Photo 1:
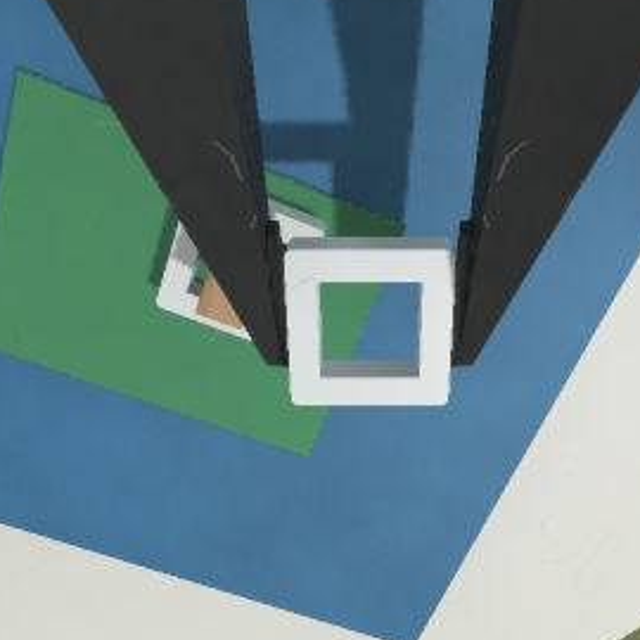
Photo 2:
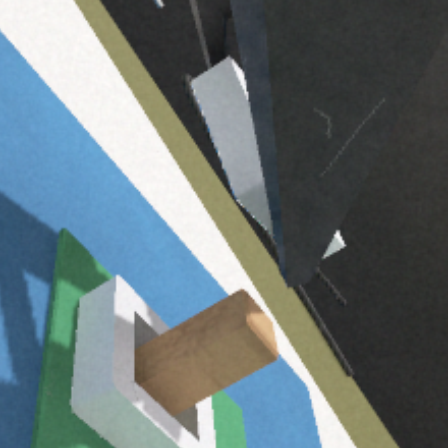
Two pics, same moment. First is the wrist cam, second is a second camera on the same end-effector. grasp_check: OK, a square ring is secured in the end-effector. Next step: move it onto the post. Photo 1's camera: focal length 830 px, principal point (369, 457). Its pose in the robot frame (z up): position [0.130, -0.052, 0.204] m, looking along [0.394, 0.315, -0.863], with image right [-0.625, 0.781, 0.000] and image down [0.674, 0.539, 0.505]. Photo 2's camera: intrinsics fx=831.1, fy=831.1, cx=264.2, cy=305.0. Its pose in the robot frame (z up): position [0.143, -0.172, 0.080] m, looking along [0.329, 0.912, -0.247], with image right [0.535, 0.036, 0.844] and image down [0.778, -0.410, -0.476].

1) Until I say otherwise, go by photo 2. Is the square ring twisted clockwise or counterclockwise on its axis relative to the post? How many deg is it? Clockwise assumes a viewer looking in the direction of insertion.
counterclockwise, 22°

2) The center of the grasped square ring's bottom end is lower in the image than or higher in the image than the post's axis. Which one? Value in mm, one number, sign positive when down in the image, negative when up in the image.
-24

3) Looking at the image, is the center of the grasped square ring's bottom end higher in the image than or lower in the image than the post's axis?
higher

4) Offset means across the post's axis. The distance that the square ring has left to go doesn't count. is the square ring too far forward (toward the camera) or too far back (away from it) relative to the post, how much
too far back, 17 mm

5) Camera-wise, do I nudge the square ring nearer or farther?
nearer
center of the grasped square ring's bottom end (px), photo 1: (369, 314)
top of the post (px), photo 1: (224, 301)
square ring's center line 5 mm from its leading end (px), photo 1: (369, 324)
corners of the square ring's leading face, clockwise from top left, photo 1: (287, 236), (451, 236), (444, 385), (295, 385)
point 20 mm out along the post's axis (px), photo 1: (208, 338)
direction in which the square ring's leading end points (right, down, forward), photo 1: [0.00, -0.50, 0.86]
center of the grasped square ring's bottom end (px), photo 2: (249, 177)
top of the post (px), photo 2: (262, 321)
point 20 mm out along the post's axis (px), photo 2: (361, 266)
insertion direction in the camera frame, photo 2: [-0.84, 0.48, 0.25]
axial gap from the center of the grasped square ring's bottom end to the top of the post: 8 mm
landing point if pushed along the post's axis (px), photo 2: (216, 198)
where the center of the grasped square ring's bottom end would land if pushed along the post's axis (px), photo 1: (369, 301)
